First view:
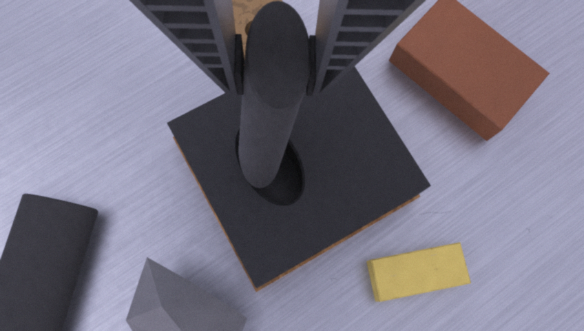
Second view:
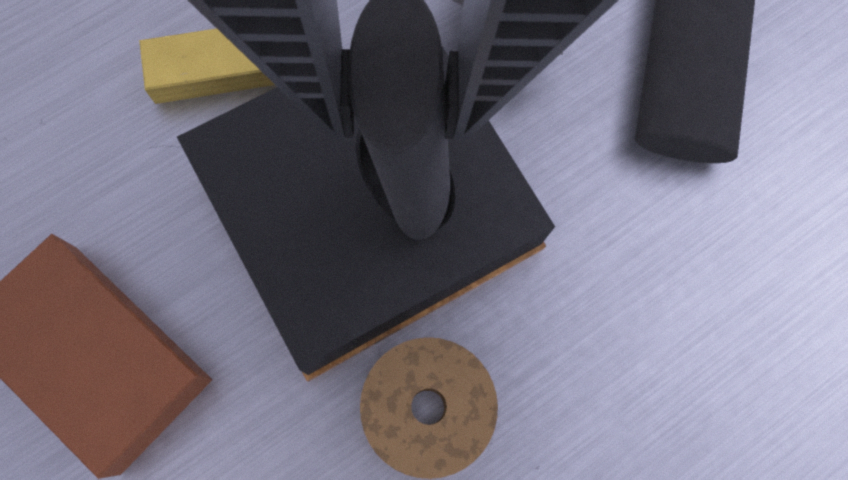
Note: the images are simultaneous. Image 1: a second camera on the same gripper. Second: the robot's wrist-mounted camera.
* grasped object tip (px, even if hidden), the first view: (260, 149)
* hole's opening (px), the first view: (269, 161)
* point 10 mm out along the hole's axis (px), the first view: (269, 155)
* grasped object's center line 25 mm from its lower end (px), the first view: (264, 127)
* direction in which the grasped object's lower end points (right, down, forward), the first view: [-0.12, 0.29, 0.95]
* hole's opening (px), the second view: (405, 170)
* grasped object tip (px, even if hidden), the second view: (419, 183)
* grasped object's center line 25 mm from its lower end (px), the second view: (413, 156)
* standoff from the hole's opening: 0.002 m
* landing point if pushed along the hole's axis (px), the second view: (419, 186)
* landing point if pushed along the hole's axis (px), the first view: (260, 150)
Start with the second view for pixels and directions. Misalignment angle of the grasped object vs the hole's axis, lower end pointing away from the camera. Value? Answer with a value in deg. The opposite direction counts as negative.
3
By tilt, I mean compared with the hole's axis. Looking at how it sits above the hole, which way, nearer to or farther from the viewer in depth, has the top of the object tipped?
Toward the viewer
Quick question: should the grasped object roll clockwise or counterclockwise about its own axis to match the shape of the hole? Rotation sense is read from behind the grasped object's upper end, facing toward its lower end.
counterclockwise
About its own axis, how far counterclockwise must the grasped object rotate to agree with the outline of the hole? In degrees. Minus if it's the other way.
30
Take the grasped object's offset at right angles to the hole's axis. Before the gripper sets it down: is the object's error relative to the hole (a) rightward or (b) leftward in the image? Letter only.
a
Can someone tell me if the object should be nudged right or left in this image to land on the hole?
It should be nudged left.
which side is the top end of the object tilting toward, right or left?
left
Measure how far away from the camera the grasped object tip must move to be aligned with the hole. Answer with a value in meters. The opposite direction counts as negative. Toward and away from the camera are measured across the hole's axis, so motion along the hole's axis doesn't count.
0.004
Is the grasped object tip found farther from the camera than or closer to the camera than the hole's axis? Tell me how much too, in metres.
0.004 m closer
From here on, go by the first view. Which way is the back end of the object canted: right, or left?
It's canted right.
